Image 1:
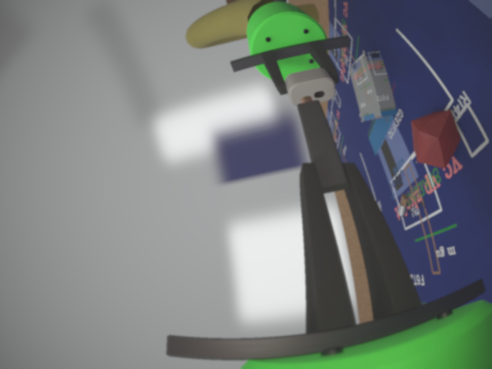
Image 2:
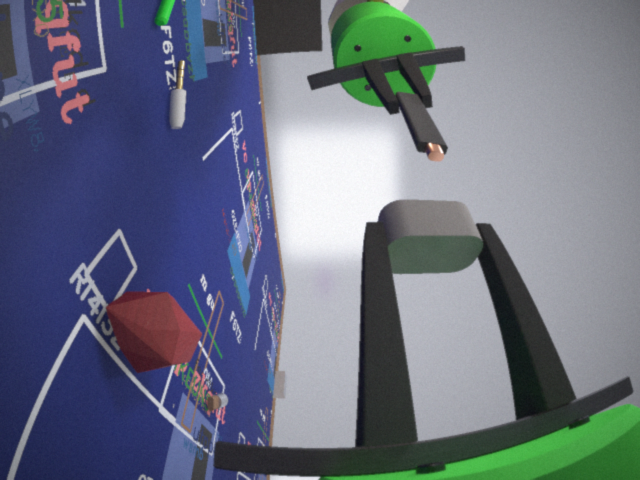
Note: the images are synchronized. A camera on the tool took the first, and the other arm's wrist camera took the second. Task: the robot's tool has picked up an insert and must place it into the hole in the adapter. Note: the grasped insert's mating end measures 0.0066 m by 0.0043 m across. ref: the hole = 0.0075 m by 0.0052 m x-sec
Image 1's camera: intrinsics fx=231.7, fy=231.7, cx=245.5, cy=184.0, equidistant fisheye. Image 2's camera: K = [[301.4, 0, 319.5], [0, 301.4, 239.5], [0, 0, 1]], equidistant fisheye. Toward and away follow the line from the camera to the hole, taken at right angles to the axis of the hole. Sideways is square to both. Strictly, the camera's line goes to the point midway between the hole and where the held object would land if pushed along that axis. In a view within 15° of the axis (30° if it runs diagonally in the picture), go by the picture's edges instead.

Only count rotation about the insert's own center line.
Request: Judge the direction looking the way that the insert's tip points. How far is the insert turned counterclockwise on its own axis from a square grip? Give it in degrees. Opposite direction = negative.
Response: 19.4
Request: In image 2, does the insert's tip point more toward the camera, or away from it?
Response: Toward
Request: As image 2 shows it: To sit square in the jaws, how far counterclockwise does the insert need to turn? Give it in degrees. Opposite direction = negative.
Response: 19.4
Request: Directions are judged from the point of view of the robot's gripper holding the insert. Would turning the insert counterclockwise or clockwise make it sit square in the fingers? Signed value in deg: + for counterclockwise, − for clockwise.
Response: -19.4
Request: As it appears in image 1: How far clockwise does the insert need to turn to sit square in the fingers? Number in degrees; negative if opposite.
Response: 19.4
